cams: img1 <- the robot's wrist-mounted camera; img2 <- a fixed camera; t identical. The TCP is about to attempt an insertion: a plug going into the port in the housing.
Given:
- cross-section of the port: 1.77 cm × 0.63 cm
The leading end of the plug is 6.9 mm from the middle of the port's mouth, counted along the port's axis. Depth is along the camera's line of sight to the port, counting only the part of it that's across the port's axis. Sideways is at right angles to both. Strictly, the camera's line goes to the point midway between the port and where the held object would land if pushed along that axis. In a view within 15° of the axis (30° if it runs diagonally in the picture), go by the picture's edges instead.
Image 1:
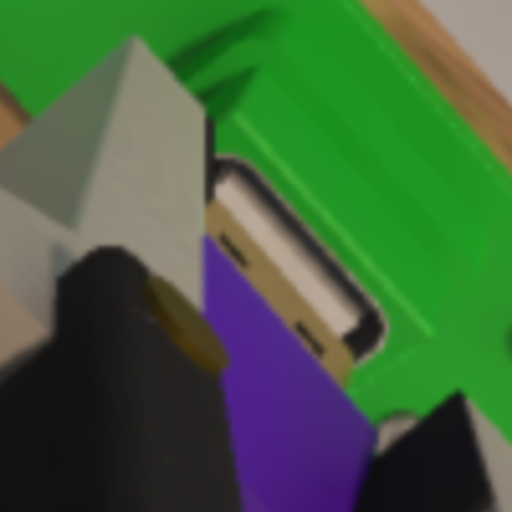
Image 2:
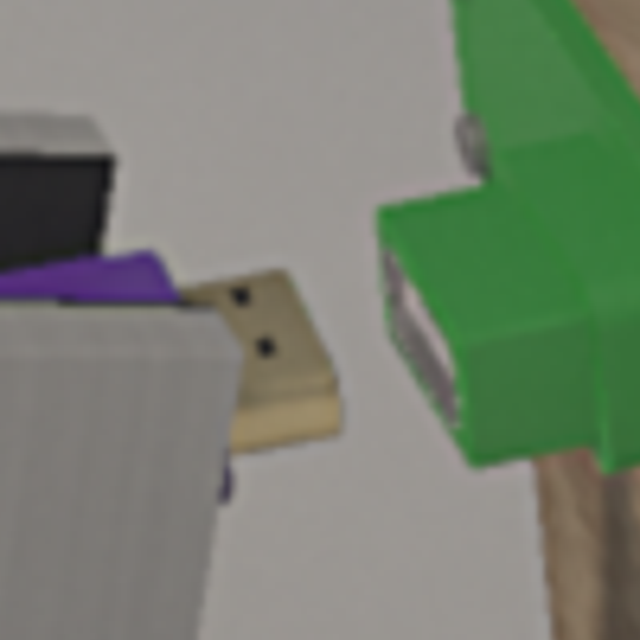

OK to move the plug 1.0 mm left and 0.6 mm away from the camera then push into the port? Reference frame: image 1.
No. That move goes the wrong way. Swing the plug's rear end 2 deg right, pivoting on its leading end. Move the plug 1.0 mm right and 0.6 mm away from the camera. Then slide it straight in.
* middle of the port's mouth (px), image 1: (281, 263)
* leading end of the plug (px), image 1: (251, 295)
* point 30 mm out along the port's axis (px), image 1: (184, 485)
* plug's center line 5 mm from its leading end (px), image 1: (234, 327)
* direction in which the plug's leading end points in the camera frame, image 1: [0.24, -0.32, 0.92]
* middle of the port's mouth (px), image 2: (420, 338)
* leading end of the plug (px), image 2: (314, 350)
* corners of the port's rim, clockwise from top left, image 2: (380, 239), (450, 353), (460, 438), (390, 323)
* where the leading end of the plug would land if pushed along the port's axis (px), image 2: (415, 329)
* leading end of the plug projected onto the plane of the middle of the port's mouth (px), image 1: (271, 251)
